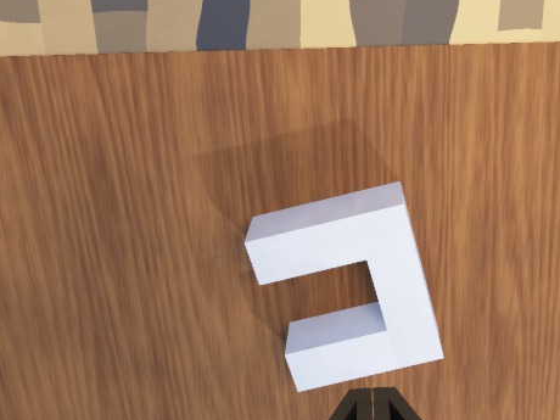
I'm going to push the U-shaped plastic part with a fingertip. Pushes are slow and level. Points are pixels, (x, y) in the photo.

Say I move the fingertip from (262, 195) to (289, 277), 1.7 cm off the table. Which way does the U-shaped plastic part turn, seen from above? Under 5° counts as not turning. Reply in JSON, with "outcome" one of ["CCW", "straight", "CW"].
{"outcome": "CCW"}
